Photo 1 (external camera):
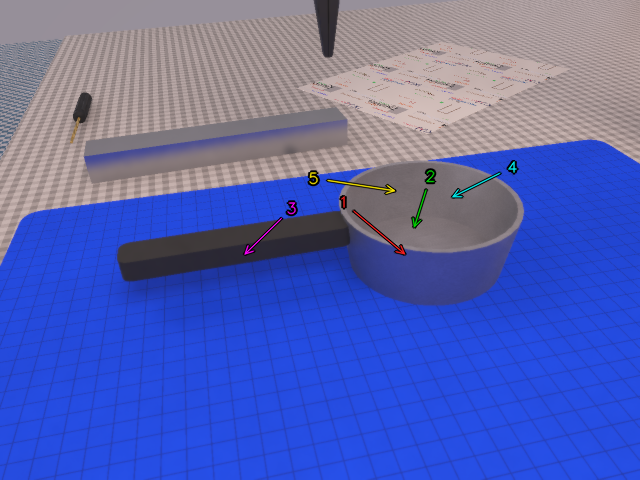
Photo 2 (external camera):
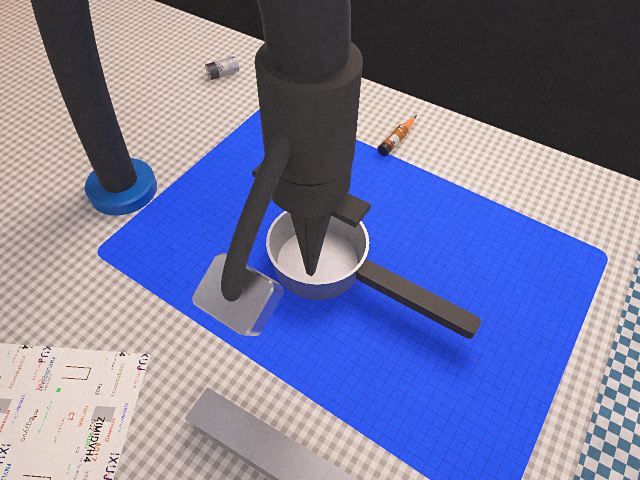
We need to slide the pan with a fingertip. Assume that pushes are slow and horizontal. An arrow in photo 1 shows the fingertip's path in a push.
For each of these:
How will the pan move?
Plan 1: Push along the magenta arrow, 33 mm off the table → It slides, and turns counterclockwise by about 10° (seen from above).
